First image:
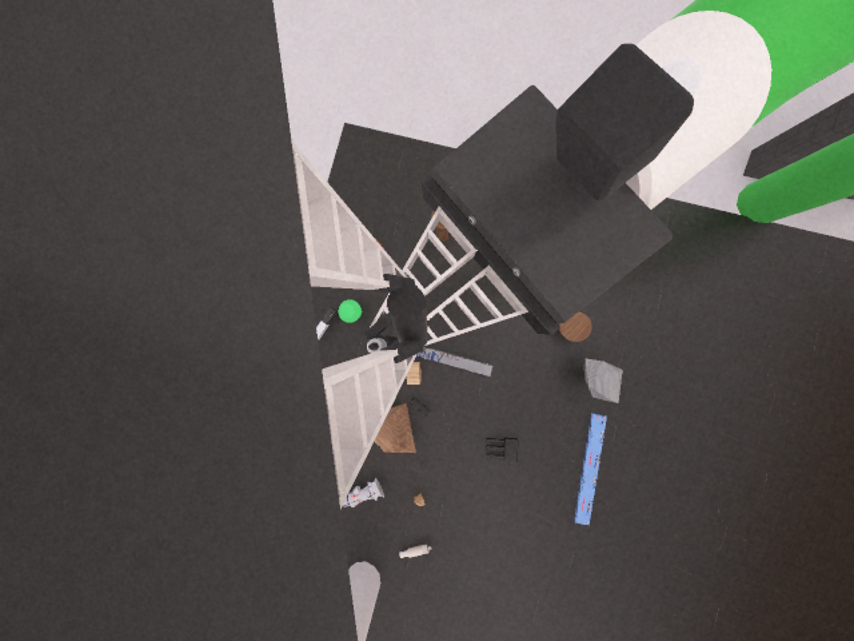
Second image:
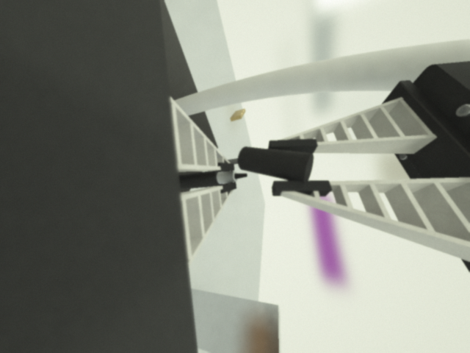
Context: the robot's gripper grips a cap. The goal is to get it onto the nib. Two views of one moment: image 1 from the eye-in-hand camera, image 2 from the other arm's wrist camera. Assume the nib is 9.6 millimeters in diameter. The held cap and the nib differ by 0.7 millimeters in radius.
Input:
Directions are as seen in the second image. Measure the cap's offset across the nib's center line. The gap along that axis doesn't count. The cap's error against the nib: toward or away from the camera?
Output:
Toward
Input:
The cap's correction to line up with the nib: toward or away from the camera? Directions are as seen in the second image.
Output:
Away
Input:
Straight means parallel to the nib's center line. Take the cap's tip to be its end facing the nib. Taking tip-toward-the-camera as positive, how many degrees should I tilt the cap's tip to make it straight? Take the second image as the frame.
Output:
13 degrees
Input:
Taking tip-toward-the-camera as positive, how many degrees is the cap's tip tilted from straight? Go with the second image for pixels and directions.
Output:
-13 degrees
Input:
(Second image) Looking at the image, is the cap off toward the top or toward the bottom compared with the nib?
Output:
It's off toward the top of the image.
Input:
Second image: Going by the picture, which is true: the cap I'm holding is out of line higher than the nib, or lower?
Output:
higher
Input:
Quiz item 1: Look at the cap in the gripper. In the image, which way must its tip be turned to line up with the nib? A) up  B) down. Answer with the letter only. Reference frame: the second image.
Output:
B
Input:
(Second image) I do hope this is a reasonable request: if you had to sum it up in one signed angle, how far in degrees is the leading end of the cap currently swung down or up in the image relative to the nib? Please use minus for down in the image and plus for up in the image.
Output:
+16°
